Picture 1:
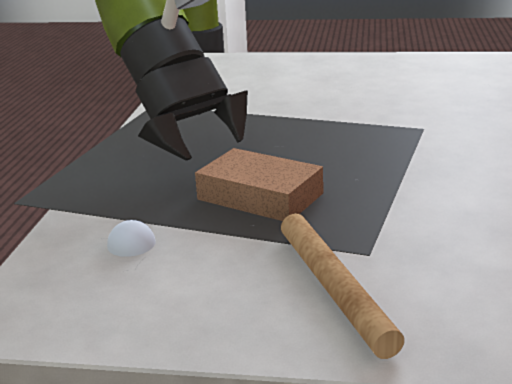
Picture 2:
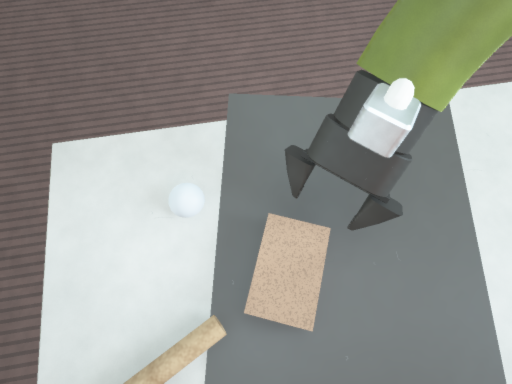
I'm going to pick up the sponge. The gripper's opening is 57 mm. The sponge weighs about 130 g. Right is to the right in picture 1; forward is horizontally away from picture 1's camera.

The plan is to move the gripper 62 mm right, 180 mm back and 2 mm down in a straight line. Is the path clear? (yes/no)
no
